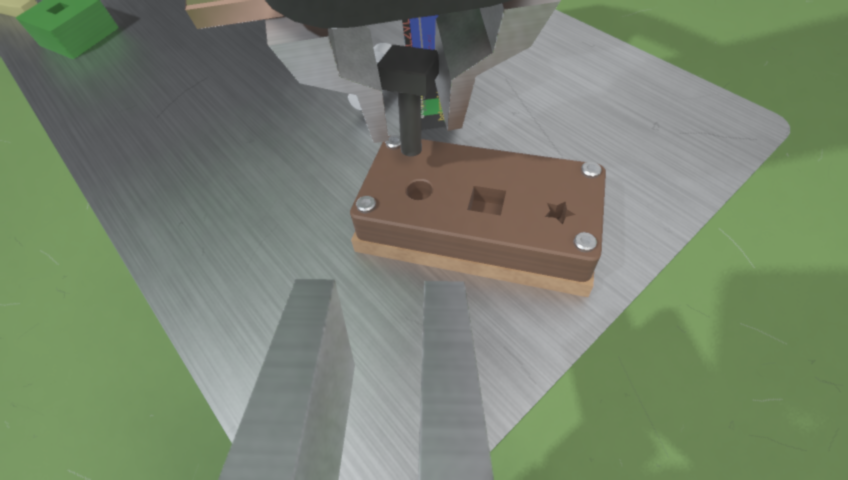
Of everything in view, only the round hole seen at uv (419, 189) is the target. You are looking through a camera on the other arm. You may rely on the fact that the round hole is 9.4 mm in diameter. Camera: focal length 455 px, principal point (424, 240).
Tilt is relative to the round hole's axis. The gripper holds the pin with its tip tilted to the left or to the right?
The tip is tilted to the left.
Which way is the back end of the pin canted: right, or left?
It's canted right.
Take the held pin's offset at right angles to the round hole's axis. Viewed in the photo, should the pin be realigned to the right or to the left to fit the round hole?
Right
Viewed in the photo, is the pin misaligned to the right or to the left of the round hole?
Left
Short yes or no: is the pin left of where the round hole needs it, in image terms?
Yes
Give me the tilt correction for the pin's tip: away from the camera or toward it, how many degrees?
Away from the camera, 5.4°
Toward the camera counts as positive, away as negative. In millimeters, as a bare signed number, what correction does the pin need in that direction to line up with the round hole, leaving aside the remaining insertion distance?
8.9
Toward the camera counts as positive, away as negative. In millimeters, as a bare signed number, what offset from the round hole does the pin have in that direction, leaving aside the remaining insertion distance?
-8.9
